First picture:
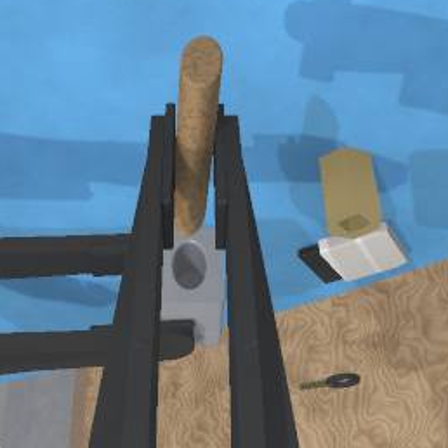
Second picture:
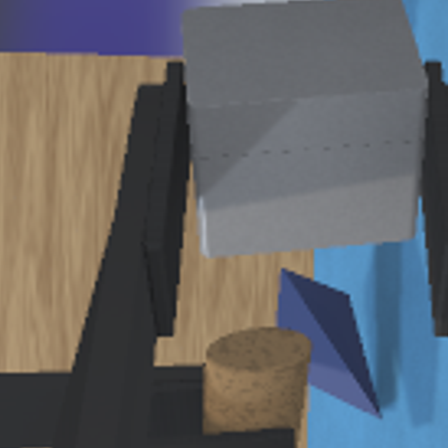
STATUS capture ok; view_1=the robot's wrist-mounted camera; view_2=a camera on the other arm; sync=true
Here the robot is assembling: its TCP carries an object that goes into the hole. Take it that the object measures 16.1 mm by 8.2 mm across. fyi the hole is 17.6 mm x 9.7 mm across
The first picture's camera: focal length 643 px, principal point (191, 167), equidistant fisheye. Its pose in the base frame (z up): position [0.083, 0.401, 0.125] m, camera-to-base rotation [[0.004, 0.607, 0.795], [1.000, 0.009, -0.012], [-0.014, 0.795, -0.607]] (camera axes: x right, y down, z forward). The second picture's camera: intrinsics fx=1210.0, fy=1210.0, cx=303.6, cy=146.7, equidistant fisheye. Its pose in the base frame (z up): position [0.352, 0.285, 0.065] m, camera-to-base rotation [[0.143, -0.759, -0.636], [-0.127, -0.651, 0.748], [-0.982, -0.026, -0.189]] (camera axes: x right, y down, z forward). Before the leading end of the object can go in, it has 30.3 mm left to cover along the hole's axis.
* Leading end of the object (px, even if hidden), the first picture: (189, 211)
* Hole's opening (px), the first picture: (189, 264)
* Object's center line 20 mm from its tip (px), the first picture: (193, 157)
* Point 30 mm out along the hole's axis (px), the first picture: (189, 193)
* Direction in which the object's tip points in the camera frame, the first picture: [-0.05, 0.66, 0.75]
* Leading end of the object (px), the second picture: (259, 348)
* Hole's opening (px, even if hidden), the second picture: (301, 195)
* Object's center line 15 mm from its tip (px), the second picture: (254, 405)
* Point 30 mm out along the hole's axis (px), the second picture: (302, 343)
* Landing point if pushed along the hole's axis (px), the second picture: (252, 199)
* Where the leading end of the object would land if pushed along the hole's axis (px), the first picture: (189, 281)

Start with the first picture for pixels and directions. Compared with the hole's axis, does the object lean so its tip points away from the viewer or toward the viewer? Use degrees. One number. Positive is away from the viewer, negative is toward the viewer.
5

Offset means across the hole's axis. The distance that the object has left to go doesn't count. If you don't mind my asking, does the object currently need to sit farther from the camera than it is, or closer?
farther

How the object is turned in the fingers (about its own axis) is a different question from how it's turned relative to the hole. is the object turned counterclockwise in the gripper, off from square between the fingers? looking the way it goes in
no

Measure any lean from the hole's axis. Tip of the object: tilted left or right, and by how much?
Left by 3°

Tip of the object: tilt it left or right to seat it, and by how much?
Right by 3°

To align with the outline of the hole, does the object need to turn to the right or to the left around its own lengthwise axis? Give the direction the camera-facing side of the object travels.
Right

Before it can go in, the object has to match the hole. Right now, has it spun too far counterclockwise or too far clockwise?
clockwise
